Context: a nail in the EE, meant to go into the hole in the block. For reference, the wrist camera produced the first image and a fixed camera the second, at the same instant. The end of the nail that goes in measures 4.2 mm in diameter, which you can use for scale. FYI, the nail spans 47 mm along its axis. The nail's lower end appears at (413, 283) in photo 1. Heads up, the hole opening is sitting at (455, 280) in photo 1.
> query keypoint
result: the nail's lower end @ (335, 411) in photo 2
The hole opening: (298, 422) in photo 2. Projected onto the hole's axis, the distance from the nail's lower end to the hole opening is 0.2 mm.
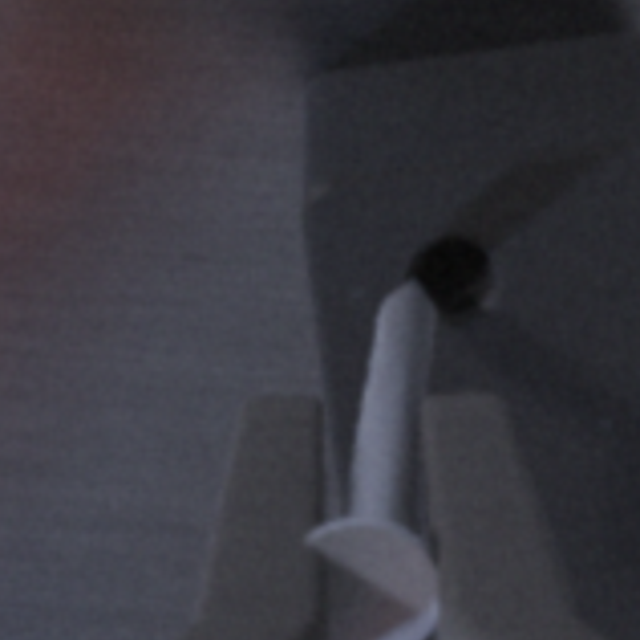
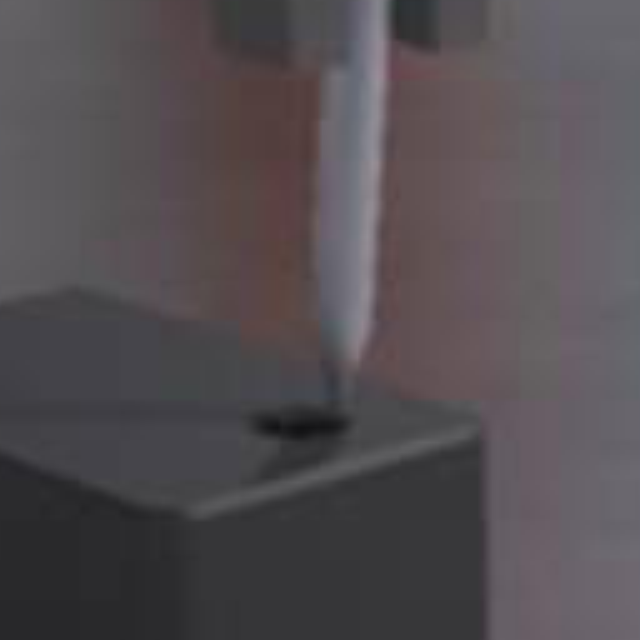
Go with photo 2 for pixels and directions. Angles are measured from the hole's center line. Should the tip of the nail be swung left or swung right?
It should be swung right.

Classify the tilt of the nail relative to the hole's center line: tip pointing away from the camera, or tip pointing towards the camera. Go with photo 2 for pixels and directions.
towards

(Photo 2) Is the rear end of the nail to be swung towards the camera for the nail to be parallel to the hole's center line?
yes

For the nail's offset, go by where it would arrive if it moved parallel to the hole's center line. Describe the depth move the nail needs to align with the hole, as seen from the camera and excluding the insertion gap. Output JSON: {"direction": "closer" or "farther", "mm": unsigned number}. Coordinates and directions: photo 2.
{"direction": "closer", "mm": 1.9}

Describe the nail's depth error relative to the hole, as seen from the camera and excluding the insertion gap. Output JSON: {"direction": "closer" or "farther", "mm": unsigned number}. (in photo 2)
{"direction": "farther", "mm": 1.9}

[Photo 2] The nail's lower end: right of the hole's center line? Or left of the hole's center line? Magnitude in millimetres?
right, 2.7 mm

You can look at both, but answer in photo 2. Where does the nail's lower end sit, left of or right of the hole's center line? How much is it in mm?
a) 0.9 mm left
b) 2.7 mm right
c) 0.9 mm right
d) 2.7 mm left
b

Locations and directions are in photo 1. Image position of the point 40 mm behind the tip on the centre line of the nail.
(372, 537)

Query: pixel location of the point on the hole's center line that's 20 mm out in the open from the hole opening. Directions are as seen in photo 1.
(473, 390)

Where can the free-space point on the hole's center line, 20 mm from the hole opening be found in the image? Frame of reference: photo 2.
(287, 151)

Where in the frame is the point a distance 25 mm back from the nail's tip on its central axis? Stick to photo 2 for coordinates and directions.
(354, 69)

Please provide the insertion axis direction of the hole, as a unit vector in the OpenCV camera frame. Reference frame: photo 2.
[-0.05, 0.91, 0.42]

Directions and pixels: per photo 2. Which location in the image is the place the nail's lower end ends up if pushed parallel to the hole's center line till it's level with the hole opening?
(335, 413)

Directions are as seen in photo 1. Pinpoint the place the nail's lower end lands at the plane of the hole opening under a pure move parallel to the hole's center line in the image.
(413, 282)
